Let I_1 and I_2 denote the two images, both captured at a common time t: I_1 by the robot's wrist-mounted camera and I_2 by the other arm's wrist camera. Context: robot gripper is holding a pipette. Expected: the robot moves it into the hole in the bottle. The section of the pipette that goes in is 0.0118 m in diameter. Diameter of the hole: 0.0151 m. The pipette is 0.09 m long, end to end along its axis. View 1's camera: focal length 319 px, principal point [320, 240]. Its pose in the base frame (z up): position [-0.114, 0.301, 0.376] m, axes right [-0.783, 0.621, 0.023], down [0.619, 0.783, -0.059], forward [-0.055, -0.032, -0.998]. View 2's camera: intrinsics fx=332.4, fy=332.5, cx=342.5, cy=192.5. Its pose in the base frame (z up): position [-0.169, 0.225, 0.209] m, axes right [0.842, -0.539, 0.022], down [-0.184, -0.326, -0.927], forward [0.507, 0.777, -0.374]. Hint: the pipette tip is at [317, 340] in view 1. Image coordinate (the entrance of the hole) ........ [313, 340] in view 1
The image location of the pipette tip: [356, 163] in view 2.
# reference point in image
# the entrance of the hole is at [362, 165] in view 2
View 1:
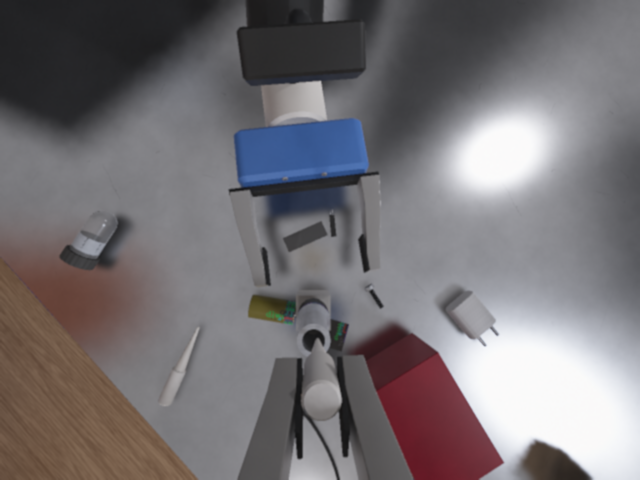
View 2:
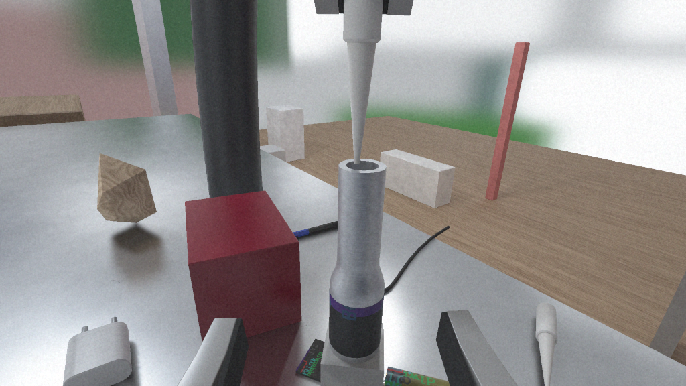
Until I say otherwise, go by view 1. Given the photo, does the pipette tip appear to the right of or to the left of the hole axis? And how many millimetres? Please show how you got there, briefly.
Tip at [317, 340], hole at [313, 340]
Gap along the axis ≈ 1.0 mm
Pushed straight in, it lands at [317, 339]
Its miss has a component of 3.9 px to the right
Scale that way ≈ 1.53 px/mm
Offset = 3.9 / 1.53 = 2.5 mm
So: Right, 2.5 mm

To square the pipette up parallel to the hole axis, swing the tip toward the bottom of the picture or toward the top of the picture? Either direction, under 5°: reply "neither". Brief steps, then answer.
Tip at [317, 340]
50 mm back along its center line: [319, 365]
If it were straight, that would be at [319, 365]
The difference has a component of 0.0 px toward the bottom of the picture
At about 2.07 px/mm, that's 0.0 / 2.07 = 0.0 mm
Its back end leans asin(0.0 / 50) = 0° that way
So: neither

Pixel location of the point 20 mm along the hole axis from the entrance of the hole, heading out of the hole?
[313, 349]

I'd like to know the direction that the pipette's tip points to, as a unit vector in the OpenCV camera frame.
[-0.02, 0.06, 1.00]

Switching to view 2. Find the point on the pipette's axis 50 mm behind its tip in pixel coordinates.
[361, 43]

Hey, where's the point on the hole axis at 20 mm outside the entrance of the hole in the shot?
[364, 121]

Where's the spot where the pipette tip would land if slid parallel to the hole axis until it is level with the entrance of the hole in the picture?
[356, 165]
